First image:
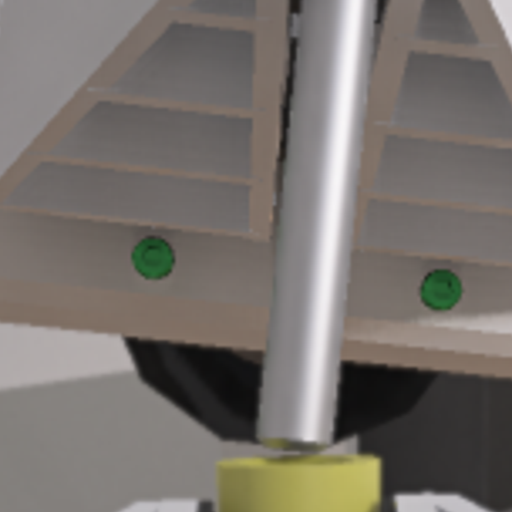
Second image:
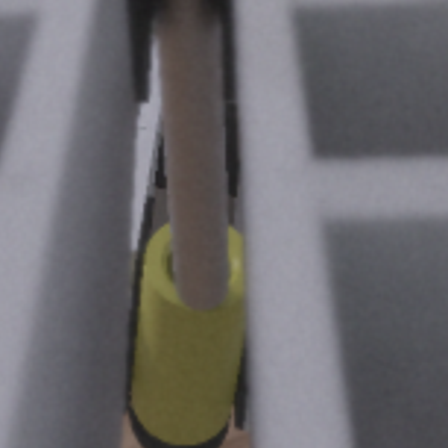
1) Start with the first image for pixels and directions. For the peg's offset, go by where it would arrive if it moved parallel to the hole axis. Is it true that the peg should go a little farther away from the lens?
No
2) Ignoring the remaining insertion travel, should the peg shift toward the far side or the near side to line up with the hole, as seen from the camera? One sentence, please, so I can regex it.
It should shift toward the near side.
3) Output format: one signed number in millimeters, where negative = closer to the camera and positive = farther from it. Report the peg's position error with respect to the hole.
3.3
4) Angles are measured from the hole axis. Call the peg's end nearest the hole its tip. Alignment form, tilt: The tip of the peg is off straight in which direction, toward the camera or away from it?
The tip is off straight by 6° toward the camera.
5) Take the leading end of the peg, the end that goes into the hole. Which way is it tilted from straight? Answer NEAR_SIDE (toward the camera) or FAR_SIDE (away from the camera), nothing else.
NEAR_SIDE
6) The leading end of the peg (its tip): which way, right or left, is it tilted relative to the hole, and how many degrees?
Left, 7°
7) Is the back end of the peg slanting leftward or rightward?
It slants rightward.
